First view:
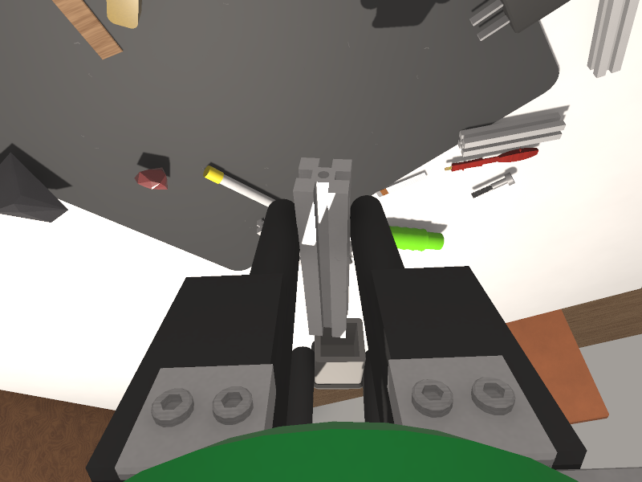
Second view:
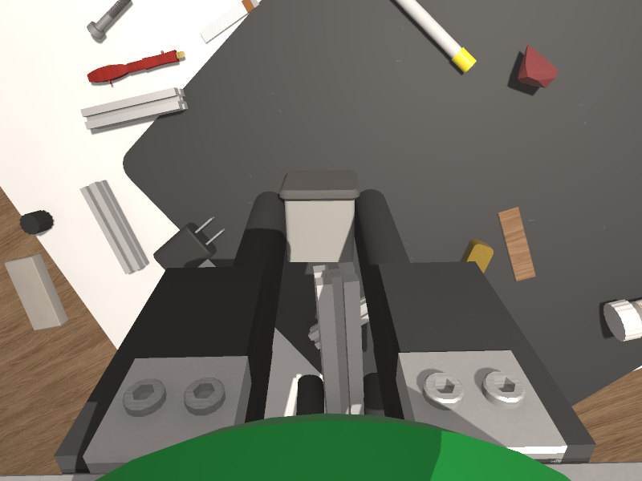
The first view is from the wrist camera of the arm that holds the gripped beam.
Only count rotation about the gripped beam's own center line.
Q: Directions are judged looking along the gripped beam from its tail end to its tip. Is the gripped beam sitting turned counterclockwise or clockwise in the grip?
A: clockwise
